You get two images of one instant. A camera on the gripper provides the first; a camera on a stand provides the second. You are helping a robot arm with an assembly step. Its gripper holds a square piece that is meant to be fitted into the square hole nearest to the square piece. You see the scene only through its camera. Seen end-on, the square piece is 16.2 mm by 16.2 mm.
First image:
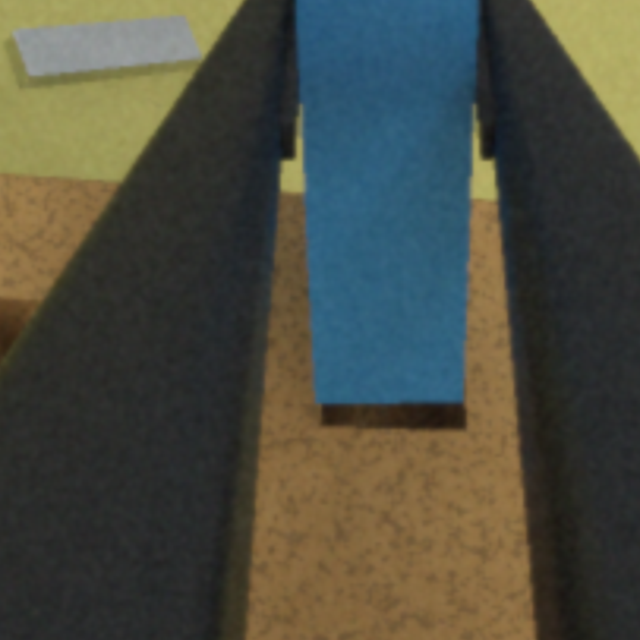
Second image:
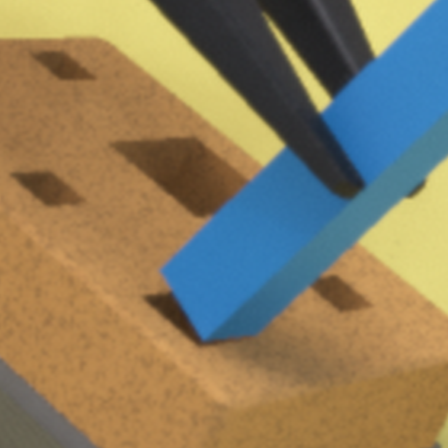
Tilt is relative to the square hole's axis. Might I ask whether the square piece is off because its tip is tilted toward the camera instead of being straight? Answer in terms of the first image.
Yes
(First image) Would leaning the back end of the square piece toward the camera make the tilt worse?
No
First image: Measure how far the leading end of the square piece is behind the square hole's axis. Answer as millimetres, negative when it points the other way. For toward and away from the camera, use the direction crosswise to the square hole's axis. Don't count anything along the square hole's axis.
0
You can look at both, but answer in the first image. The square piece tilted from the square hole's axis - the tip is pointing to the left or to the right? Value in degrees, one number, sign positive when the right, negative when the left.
6
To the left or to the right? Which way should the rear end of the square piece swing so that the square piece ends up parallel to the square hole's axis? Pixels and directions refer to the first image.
Right
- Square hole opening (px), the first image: (393, 364)
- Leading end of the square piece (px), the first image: (388, 351)
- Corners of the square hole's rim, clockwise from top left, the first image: (324, 300), (463, 305), (466, 430), (320, 426)
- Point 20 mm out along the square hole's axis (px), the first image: (407, 283)
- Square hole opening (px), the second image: (198, 317)
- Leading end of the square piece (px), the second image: (208, 302)
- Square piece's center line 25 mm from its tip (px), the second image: (295, 220)
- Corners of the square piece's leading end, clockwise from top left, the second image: (159, 269), (213, 266), (257, 335), (203, 341)
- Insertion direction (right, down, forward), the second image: [-0.44, 0.82, 0.36]
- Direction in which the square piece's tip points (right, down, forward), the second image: [-0.69, 0.60, 0.41]
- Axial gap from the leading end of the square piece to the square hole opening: 3 mm
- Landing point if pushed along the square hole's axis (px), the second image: (201, 317)
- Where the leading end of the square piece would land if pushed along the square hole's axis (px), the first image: (387, 363)
